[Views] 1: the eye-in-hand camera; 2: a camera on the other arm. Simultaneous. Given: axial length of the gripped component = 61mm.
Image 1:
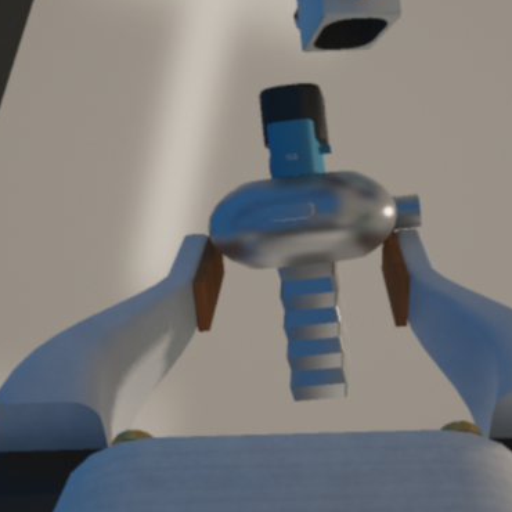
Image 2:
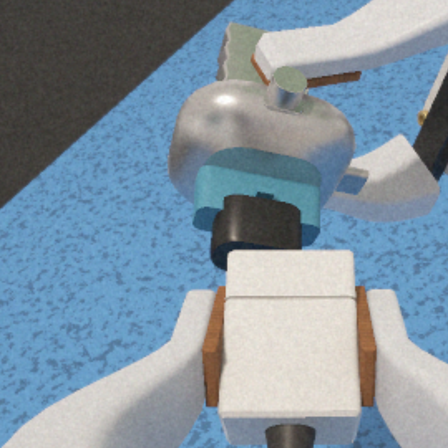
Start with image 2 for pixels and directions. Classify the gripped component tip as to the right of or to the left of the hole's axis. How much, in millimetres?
left, 6.7 mm
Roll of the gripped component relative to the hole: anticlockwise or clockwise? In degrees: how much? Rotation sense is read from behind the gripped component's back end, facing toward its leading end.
anticlockwise, 18°
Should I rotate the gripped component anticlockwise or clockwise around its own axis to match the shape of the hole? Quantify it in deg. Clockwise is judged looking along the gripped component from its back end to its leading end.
clockwise, 18°
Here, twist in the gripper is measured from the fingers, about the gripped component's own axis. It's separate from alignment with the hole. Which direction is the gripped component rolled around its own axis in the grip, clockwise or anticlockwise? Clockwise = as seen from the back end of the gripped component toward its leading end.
anticlockwise
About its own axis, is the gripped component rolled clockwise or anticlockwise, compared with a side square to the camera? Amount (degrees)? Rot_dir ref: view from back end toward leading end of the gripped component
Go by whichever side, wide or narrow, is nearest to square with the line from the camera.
anticlockwise, 13°
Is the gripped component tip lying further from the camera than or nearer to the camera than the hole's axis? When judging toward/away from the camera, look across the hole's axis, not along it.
further
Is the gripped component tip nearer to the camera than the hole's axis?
no
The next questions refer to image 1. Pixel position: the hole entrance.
(349, 34)
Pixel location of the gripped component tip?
(292, 94)
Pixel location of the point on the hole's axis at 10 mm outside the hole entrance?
(354, 84)
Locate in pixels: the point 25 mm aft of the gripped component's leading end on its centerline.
(305, 213)
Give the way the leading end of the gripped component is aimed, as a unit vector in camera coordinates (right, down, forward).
[-0.11, -0.99, 0.00]
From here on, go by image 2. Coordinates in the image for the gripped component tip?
(255, 260)
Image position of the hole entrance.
(291, 272)
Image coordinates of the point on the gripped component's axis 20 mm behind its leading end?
(258, 180)
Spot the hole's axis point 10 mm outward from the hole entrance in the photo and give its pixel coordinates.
(291, 225)
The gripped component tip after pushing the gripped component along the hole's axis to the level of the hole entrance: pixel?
(254, 302)
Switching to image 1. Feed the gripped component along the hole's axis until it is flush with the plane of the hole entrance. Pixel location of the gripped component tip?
(287, 48)
